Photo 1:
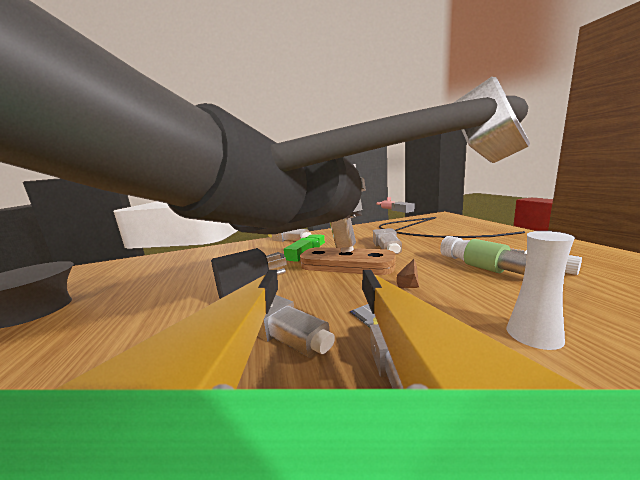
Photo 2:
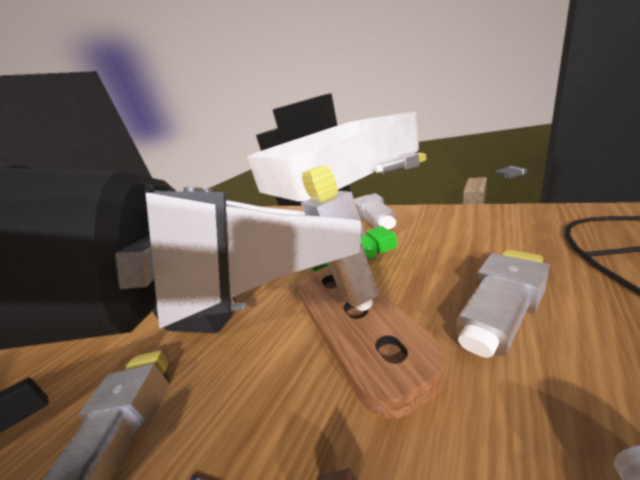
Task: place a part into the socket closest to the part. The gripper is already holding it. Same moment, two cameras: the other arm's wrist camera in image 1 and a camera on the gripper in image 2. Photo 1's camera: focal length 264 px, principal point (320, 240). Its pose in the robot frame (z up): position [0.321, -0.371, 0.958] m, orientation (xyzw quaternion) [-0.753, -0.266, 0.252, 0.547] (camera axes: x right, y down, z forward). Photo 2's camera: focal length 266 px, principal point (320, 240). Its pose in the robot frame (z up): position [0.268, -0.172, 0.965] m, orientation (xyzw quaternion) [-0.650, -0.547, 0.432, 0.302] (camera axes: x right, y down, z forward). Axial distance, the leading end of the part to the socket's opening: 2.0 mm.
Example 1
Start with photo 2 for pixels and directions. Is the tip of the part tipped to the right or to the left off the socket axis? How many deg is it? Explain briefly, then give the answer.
Tip at (362, 303)
50 mm back along its center line: (329, 214)
If it were straight, that would be at (343, 214)
The difference has a component of 13.2 px to the left
At about 2.28 px/mm, that's 13.2 / 2.28 = 5.8 mm
Its top leans asin(5.8 / 50) = 7° that way, so its tip points to the right
Final answer: Right, 7 degrees

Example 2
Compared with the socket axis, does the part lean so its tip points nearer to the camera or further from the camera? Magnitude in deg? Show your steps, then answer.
Tip at (362, 303)
50 mm back along its center line: (329, 214)
If it were straight, that would be at (343, 214)
The difference has a component of 5.0 px further from the camera
At about 0.85 px/mm, that's 5.0 / 0.85 = 5.9 mm
Its top leans asin(5.9 / 50) = 7° that way, so its tip points nearer to the camera
Final answer: Nearer, 7 degrees

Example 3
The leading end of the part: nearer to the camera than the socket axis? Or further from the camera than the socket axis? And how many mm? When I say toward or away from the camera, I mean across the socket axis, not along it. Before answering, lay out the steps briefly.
Photo 2: tip at (362, 303), socket at (355, 308)
Photo 1: tip at (347, 250), socket at (345, 253)
Let g be the gap along the axis, d the offset away from photo 2's camera, and s the offset to the right in photo 2
s ≈ 3.9 mm
In photo 2 it looks 2.0 mm out along the axis: 0.74 g + 0.67 d - 0.01 s = 2.0
In photo 1 it looks 1.8 mm across the axis (right is positive): -0.77 d + 0.63 s = 1.8
Solving: g = 2.0 mm, d = 0.9 mm
Final answer: Further, 0.9 mm

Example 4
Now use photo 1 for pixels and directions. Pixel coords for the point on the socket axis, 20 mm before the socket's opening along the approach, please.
(344, 234)

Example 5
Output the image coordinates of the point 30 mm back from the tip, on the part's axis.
(340, 222)

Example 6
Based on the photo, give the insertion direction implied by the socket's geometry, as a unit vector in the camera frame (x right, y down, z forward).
[0.09, 0.96, 0.28]

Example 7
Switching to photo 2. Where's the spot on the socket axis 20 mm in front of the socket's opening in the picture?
(348, 277)

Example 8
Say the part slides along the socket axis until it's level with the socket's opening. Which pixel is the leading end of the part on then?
(362, 306)

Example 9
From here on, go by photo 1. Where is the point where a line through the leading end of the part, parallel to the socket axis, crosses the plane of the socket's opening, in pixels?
(347, 252)
